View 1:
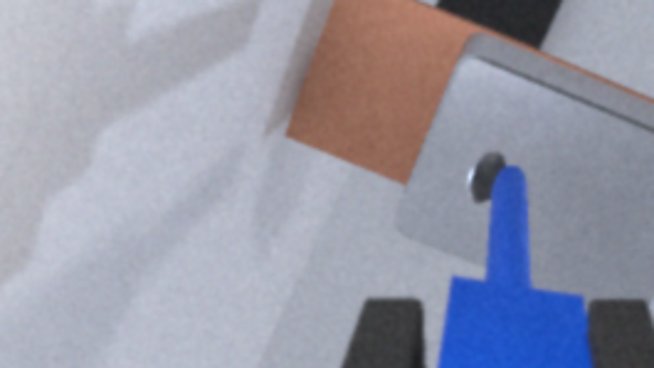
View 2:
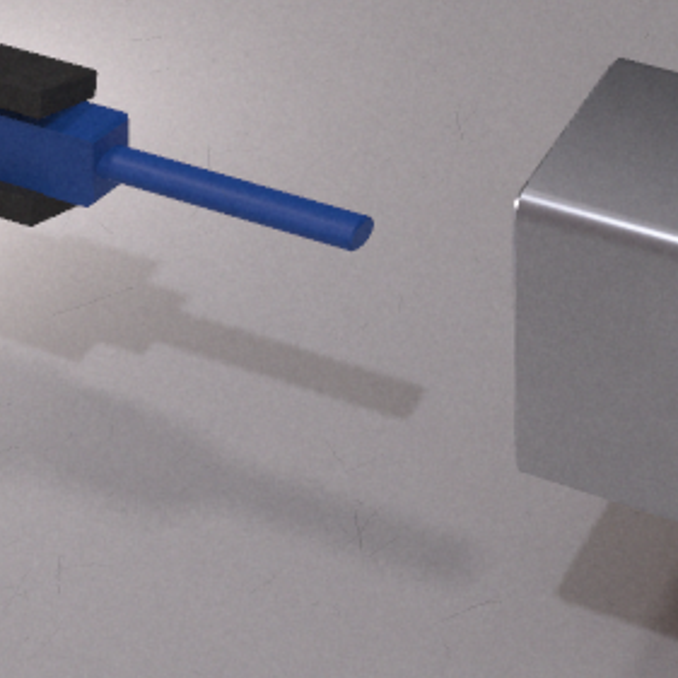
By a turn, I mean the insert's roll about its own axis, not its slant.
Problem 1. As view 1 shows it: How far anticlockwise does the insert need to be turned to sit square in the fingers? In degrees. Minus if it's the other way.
+10

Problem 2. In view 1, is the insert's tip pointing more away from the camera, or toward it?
Away
